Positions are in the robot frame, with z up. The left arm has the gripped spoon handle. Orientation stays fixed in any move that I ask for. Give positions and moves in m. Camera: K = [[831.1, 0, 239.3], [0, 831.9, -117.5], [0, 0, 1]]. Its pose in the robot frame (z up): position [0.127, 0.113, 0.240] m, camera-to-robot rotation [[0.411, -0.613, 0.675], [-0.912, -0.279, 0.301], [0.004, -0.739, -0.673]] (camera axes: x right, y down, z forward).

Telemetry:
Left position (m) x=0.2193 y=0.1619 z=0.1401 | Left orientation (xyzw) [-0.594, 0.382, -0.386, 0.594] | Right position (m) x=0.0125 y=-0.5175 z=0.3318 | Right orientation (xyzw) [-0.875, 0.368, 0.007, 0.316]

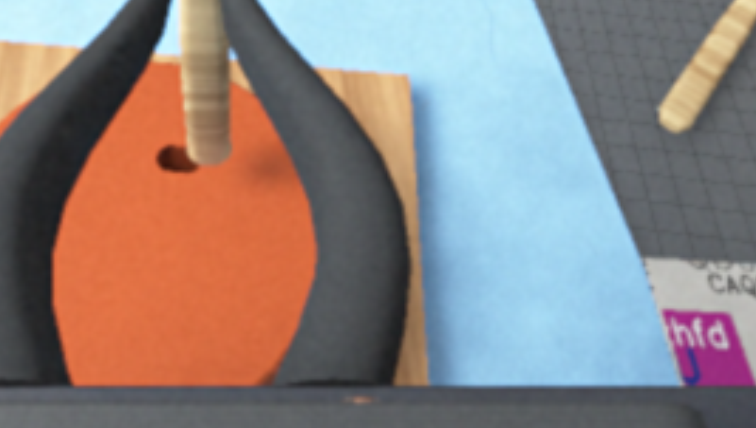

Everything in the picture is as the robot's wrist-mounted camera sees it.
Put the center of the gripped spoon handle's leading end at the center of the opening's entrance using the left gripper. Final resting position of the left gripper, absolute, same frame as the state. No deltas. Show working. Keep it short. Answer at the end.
Now at x=0.2193 y=0.1619 z=0.1401
Move by x=0.0026 y=0.0102 z=-0.0118
x: 0.2193 + 0.0026 = 0.2219
y: 0.1619 + 0.0102 = 0.1721
z: 0.1401 - 0.0118 = 0.1283
Answer: x=0.2219 y=0.1721 z=0.1283
